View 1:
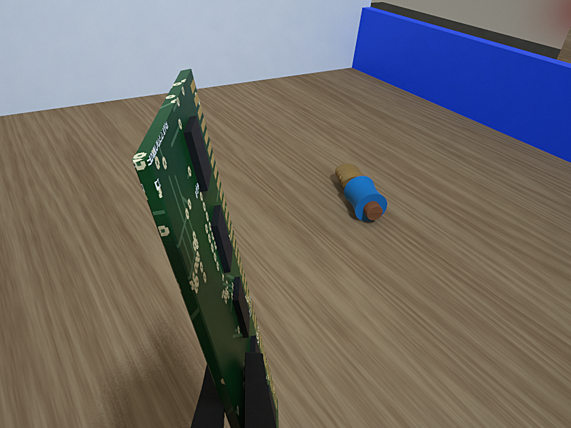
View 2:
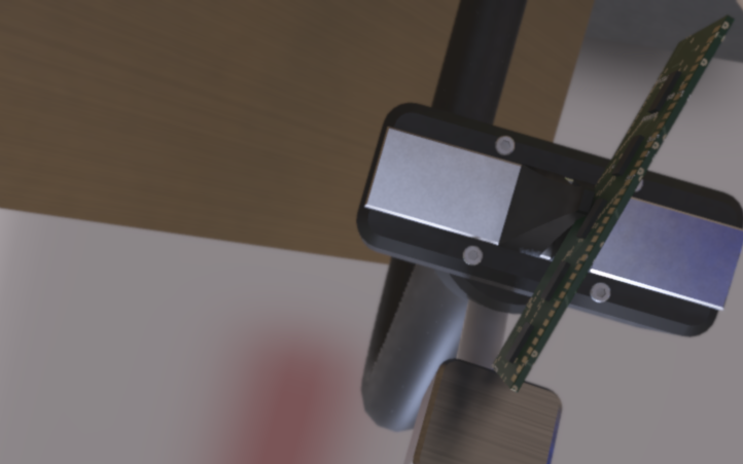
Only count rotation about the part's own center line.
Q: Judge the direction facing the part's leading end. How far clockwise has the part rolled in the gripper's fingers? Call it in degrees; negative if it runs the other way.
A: +13.3
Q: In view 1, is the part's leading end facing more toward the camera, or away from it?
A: Away
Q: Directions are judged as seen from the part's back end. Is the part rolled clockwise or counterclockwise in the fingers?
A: Counterclockwise
